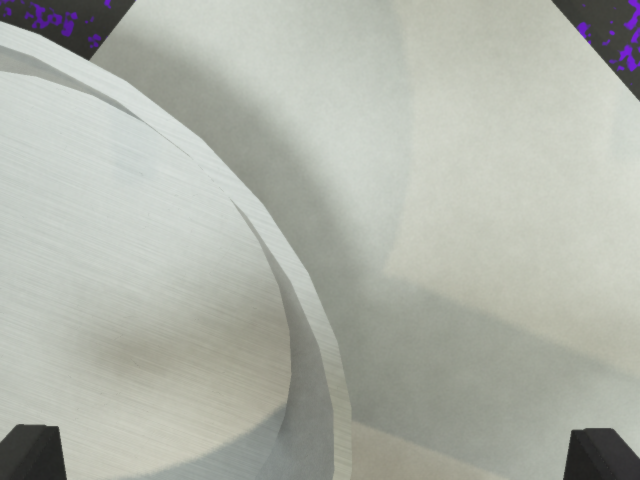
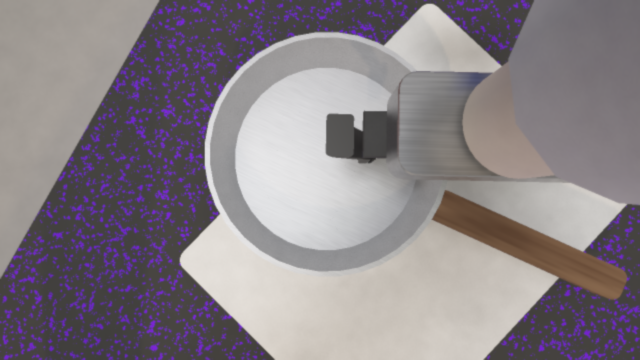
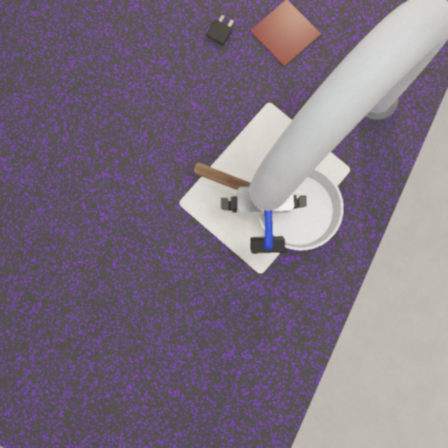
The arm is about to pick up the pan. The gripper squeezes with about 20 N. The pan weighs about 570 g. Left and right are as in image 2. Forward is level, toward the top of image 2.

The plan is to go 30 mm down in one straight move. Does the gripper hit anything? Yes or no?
No
